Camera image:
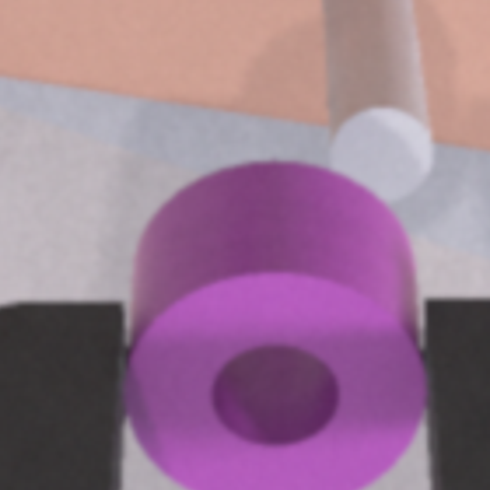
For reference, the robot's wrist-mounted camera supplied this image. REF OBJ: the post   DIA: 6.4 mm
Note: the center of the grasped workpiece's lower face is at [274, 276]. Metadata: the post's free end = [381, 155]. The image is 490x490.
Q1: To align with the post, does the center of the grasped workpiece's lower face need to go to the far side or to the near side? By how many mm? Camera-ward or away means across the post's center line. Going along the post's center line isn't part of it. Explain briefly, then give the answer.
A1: Leading end at [274, 276], post at [381, 155]
Gap along the axis ≈ 17.2 mm
Pushed straight on, it lands at [273, 153]
Its miss has a component of 7.5 px to the near side
Scale that way ≈ 14.73 px/mm
Offset = 7.5 / 14.73 = 0.5 mm
=> Far side, 0.5 mm
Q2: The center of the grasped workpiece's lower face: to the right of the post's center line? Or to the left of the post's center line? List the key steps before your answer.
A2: Leading end at [274, 276], post at [381, 155]
Gap along the axis ≈ 17.2 mm
Pushed straight on, it lands at [273, 153]
Its miss has a component of 108.0 px left
Scale that way ≈ 16.1 px/mm
Offset = 108.0 / 16.1 = 6.7 mm
=> Left
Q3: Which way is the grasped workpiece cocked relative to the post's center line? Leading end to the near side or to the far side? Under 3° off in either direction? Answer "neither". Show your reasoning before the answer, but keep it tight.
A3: If it were straight, the grasped workpiece would be seen about 26° from end-on
It's seen about 35° from end-on
Its back end leans 35 - 26 = 9° to the far side, so its leading end points to the near side
=> Near side
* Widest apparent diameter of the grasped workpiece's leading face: 284 px
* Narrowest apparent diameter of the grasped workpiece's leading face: 230 px
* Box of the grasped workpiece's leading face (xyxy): [132, 157, 415, 388]
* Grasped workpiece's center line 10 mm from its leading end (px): [275, 385]
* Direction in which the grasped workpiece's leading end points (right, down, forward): [-0.03, -0.56, 0.83]
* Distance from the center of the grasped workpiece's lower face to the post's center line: 6.7 mm
